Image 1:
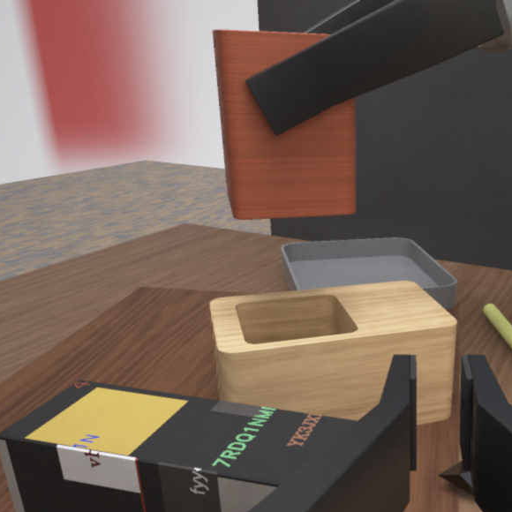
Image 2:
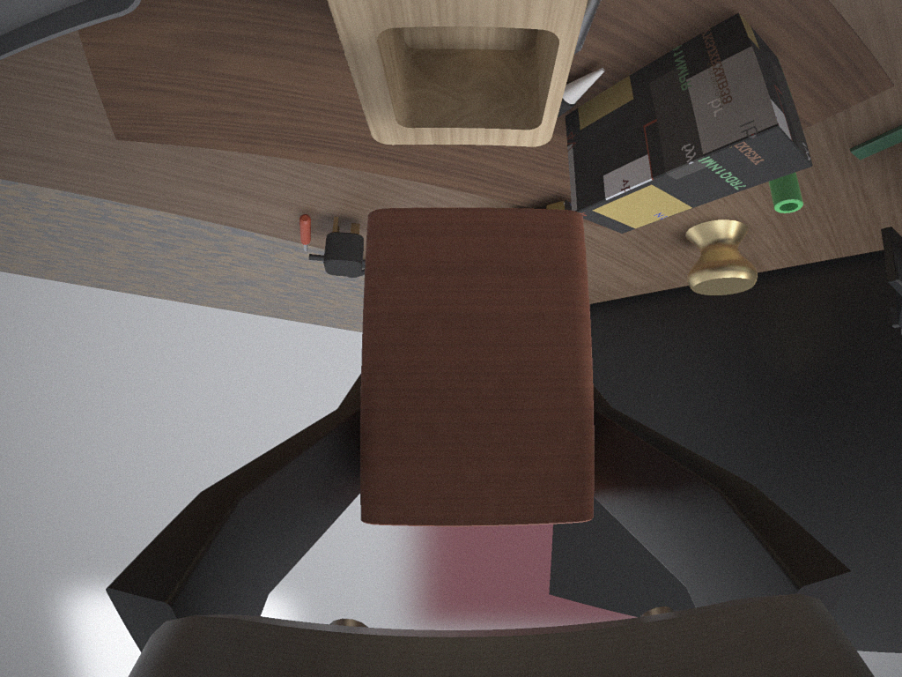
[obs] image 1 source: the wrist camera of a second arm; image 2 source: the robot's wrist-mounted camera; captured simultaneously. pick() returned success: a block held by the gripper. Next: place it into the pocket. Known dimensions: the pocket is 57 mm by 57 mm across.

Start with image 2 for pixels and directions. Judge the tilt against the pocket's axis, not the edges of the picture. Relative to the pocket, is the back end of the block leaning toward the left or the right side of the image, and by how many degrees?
Toward the right side, 2 degrees
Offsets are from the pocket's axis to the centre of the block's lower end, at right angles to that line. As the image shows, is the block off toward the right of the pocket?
Yes
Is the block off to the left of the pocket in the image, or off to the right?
It's off to the right.
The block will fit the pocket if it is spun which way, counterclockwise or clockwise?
counterclockwise
